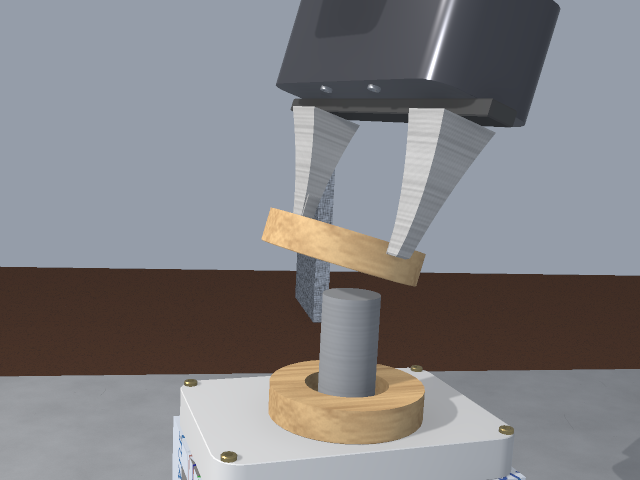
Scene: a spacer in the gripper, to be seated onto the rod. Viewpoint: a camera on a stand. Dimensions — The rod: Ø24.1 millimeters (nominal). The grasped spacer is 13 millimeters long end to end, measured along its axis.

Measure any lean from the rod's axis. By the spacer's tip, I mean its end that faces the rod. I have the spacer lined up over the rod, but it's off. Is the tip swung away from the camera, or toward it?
Toward the camera.
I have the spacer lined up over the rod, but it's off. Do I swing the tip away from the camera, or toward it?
Away from the camera.
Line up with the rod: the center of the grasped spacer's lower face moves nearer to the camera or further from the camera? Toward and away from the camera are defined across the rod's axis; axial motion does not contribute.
further
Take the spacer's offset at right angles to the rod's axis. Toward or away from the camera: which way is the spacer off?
Toward the camera
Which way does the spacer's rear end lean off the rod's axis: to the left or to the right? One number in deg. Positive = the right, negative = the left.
14
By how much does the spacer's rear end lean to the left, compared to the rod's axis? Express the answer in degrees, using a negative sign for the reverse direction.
-14
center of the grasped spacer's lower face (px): [338, 262]
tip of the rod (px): [351, 294]
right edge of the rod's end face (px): [381, 295]
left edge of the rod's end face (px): [322, 292]
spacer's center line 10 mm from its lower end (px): [345, 239]
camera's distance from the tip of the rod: 30.8 cm
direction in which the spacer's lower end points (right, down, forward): [-0.29, 0.96, 0.02]
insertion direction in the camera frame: [-0.05, 0.99, 0.15]
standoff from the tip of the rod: 0.0135 m
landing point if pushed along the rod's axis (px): [336, 295]
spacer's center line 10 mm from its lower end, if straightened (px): [339, 238]
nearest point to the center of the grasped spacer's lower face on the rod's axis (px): [353, 261]
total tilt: 16°
